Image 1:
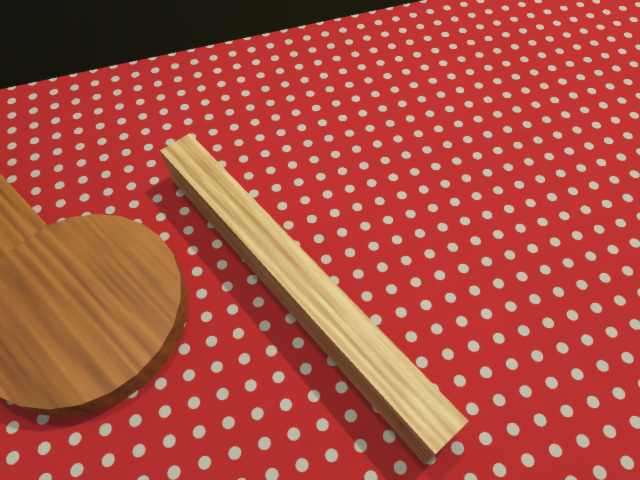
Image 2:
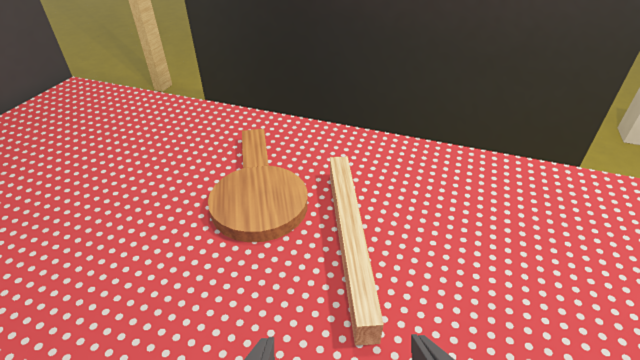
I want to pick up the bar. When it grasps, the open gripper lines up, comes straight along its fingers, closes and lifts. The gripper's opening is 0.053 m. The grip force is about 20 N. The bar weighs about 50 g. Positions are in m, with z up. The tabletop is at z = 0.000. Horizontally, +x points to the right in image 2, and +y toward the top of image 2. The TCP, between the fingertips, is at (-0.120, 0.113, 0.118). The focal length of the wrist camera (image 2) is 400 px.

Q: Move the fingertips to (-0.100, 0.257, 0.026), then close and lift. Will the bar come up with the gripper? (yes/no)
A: yes
